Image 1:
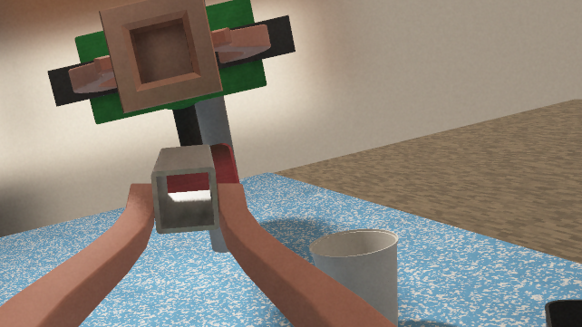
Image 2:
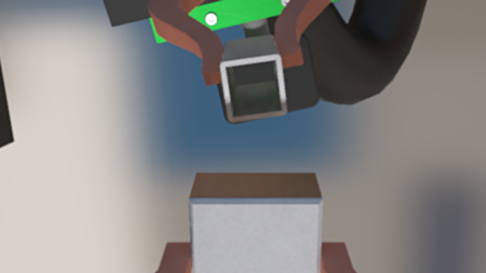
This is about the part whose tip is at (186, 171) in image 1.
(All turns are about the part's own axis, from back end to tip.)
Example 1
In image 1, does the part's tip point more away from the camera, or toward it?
away
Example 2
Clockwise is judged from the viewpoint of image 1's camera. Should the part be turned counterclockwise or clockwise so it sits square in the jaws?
clockwise
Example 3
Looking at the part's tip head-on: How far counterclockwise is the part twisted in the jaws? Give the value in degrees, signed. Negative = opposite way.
-5
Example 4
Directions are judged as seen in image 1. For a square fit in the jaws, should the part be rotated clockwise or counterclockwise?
clockwise
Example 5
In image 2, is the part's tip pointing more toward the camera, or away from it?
toward
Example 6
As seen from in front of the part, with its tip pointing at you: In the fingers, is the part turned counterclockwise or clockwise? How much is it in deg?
clockwise, 5°
